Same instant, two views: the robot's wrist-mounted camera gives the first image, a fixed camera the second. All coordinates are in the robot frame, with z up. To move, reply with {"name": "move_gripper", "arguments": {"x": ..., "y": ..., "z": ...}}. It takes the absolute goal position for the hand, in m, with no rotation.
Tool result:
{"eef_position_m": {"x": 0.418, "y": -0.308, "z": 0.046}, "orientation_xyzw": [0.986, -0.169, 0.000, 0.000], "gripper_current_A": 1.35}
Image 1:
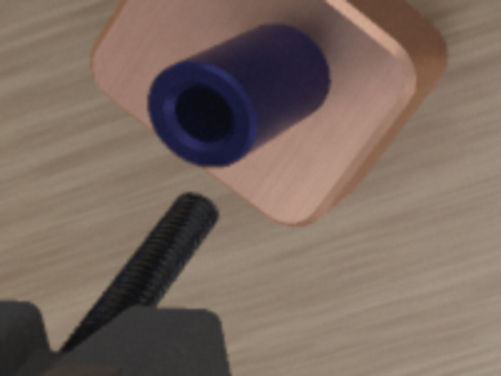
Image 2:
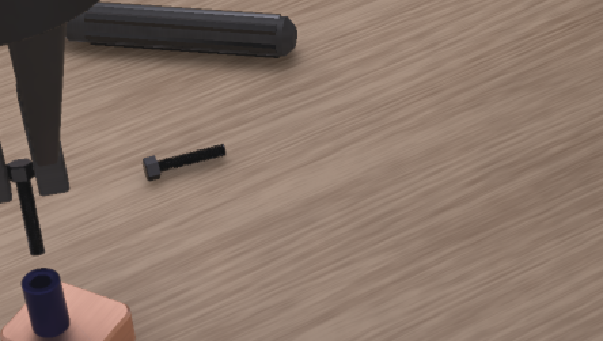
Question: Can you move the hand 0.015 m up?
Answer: {"name": "move_gripper", "arguments": {"x": 0.418, "y": -0.308, "z": 0.061}}
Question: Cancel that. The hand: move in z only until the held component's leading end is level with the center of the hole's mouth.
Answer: {"name": "move_gripper", "arguments": {"x": 0.418, "y": -0.308, "z": 0.044}}
